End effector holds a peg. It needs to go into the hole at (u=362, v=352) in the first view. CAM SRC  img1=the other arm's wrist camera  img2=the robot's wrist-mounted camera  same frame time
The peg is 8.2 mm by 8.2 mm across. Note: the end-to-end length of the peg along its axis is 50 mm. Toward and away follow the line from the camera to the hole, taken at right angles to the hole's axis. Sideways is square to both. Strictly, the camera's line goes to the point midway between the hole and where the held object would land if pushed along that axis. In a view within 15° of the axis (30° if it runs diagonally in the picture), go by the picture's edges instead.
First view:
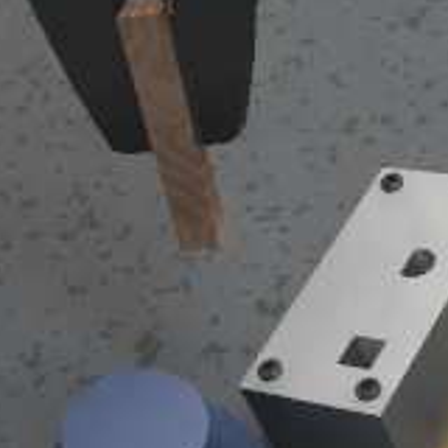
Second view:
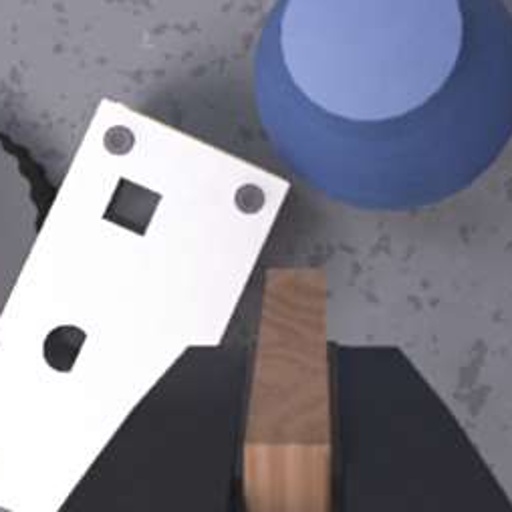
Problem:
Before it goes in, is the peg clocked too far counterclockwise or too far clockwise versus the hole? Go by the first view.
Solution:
counterclockwise

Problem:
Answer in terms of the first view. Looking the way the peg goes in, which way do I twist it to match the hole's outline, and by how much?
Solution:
Clockwise, 25.0°

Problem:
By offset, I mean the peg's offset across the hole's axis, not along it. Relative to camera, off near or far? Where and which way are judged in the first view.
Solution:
Far

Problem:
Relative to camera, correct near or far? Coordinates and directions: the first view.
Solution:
Near

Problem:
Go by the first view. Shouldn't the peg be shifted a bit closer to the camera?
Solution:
Yes

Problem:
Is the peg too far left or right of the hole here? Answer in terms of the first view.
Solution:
left

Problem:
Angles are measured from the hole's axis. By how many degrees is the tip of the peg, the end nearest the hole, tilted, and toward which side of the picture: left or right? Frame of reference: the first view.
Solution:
11.2° to the left

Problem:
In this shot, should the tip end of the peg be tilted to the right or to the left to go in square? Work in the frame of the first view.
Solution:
It should be tilted to the right.

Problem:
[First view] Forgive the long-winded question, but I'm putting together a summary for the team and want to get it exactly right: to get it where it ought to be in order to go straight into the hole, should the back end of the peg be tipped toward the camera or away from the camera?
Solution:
Toward

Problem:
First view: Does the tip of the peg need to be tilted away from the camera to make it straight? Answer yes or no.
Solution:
yes

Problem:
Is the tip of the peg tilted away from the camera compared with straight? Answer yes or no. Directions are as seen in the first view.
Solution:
no
